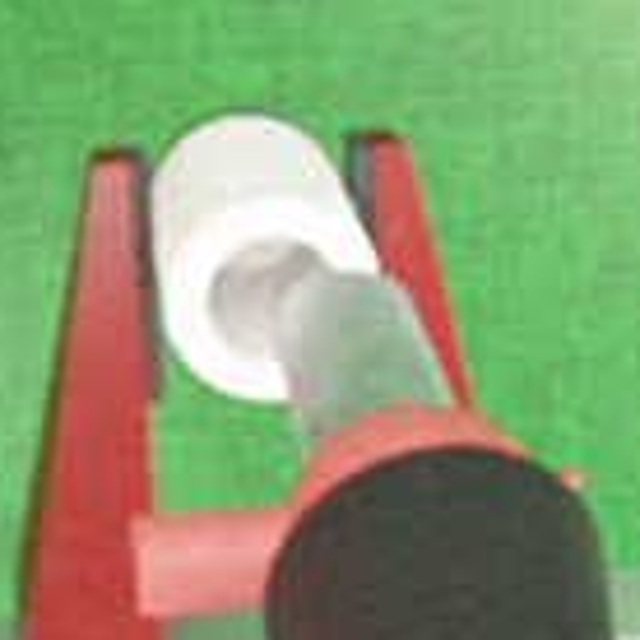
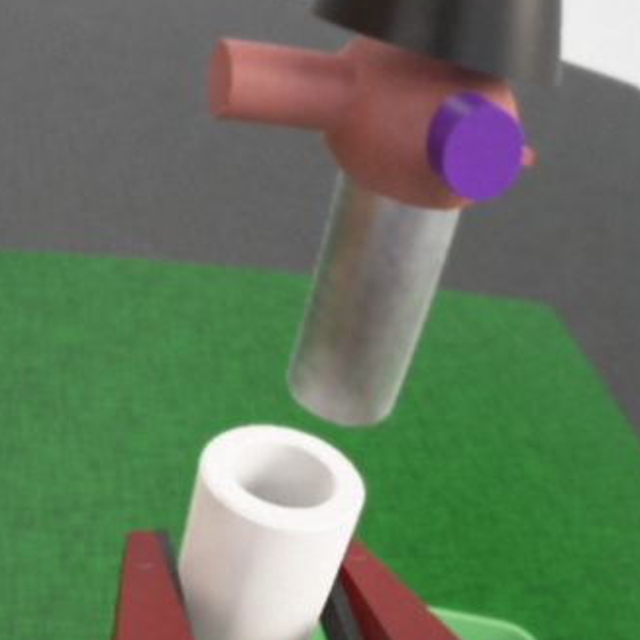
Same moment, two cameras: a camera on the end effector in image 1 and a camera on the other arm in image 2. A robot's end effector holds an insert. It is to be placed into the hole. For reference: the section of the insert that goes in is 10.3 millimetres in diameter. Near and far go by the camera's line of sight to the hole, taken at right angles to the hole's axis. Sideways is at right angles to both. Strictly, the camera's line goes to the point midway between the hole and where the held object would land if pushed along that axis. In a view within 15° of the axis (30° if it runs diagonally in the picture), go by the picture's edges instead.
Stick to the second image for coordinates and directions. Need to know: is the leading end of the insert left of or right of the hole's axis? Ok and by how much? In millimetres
Right, 3 mm

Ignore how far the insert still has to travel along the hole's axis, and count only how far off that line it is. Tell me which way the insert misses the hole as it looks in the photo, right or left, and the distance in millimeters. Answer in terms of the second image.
Right, 3 millimeters

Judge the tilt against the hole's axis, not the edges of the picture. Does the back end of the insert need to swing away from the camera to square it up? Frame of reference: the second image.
Yes

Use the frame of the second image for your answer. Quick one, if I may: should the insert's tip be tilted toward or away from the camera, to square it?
Toward

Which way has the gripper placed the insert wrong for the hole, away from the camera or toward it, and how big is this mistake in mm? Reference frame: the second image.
Away from the camera, 3 mm.

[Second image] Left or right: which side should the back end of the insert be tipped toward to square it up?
Left

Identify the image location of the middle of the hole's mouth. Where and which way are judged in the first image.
[273, 301]

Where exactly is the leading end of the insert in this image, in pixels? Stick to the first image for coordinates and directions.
[342, 328]

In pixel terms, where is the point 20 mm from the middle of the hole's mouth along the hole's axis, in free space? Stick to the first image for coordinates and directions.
[309, 417]

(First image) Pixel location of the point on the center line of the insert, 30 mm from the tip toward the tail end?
[428, 571]

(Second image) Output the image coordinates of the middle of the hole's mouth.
[283, 472]

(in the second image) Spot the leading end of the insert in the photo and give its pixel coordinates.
[338, 392]

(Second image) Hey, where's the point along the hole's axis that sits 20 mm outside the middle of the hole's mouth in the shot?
[331, 275]

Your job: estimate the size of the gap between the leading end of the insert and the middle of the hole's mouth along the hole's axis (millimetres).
8 mm

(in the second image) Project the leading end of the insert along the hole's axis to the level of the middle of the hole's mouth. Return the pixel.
[317, 465]

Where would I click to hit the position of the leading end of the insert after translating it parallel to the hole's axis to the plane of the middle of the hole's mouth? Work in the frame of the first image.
[326, 285]

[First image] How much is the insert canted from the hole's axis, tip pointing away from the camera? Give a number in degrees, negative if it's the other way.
-5

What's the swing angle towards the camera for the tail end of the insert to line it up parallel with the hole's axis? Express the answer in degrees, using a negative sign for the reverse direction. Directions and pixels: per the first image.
+5
